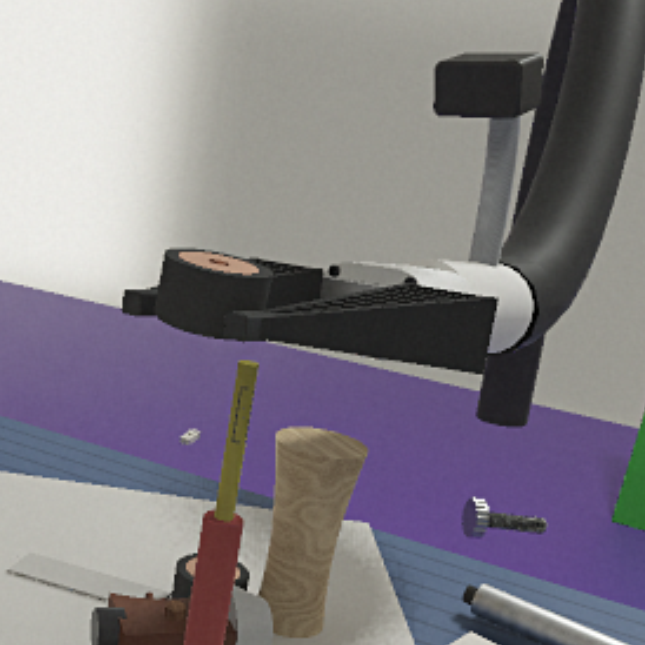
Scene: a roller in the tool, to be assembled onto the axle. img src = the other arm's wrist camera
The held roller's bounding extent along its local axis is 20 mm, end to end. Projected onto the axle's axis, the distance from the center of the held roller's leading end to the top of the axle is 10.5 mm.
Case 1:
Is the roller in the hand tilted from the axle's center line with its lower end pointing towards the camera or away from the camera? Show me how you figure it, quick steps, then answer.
If it were straight, the roller would be seen about 79° from end-on
It's seen about 76° from end-on
Its upper end leans 79 - 76 = 3° towards the camera, so its lower end points away from the camera
Answer: away
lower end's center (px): (206, 323)
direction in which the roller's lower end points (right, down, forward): [-0.19, 0.91, 0.37]
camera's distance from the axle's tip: 29.2 cm
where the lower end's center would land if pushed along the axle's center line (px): (202, 355)
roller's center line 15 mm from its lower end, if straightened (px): (213, 275)
